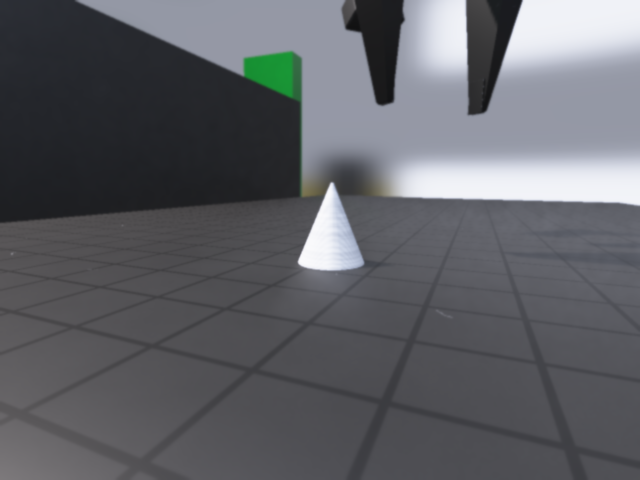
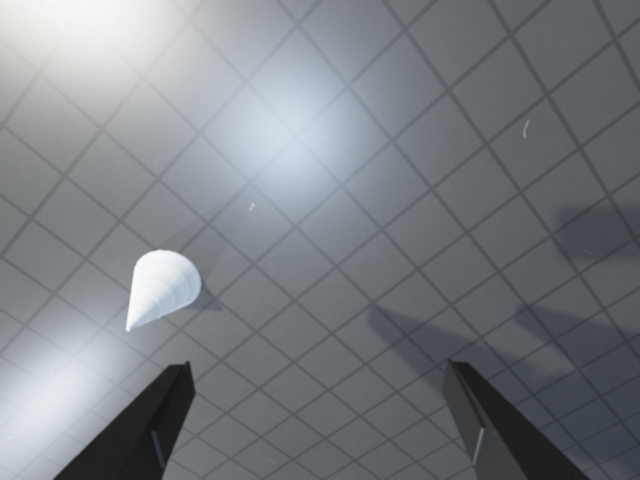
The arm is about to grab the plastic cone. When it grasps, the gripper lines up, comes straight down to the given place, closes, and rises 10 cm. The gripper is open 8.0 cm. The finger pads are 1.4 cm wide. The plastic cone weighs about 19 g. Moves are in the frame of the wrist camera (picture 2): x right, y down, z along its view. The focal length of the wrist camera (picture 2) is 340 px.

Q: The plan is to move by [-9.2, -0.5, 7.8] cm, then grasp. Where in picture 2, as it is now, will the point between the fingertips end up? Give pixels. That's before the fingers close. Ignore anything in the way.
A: [151, 310]

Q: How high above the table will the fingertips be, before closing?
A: 2.7 cm

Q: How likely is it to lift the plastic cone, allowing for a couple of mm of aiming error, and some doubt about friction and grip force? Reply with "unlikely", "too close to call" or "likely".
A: likely
